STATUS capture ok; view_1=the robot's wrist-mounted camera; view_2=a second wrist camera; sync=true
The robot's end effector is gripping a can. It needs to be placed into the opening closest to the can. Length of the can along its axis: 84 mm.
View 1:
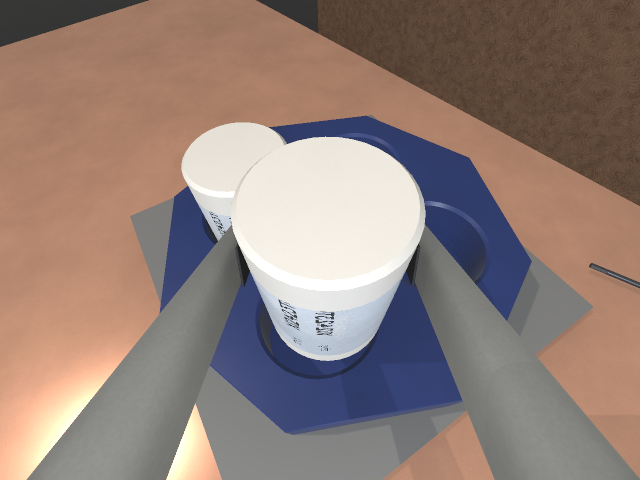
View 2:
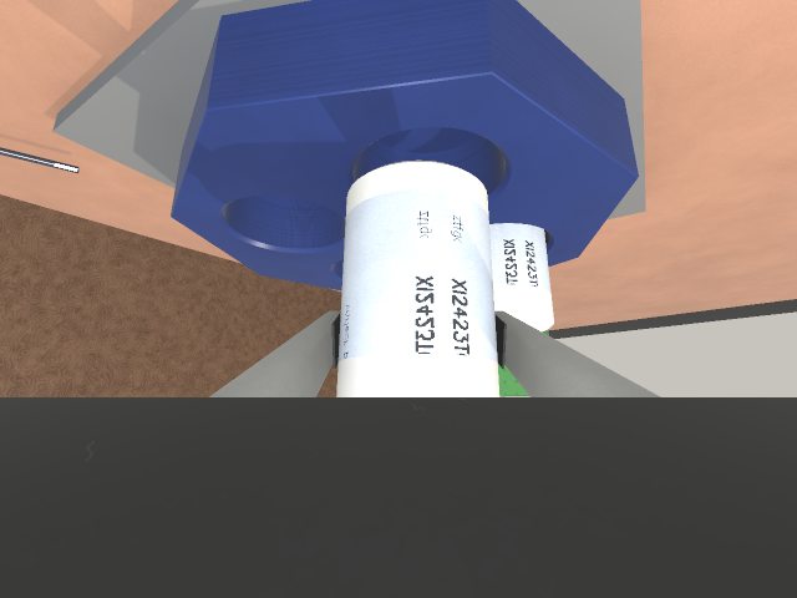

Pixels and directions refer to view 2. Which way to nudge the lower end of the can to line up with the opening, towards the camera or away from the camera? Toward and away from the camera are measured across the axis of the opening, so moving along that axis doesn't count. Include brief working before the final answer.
View 2: leading end at (416, 200), opening at (428, 182)
View 1: leading end at (326, 303), opening at (317, 312)
Let g be the gap along the axis, d the offset away from view 2's camera, and s the offset to the right in view 2
s ≈ -4.9 mm
In view 2 it looks 6.6 mm out along the axis: 0.85 g + 0.53 d + 0.01 s = 6.6
In view 1 it looks 3.9 mm out along the axis: 0.34 g + 0.94 d + 0.02 s = 3.9
Solving: g = 6.7 mm, d = 1.8 mm
Answer: Towards
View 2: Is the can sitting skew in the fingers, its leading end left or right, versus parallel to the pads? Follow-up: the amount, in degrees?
Right, 1°
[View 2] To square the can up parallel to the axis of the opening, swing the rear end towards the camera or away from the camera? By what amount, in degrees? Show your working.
If it were straight, the can would be seen about 60° from end-on
It's seen about 60° from end-on
Its rear end leans 60 - 60 = 0°
Answer: 0°
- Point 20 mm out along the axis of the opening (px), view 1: (316, 297)
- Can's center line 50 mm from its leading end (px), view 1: (327, 255)
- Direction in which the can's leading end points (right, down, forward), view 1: [0.01, 0.54, 0.84]
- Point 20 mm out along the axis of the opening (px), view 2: (429, 227)
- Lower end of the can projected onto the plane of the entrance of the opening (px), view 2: (416, 185)
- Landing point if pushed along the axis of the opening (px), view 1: (326, 308)
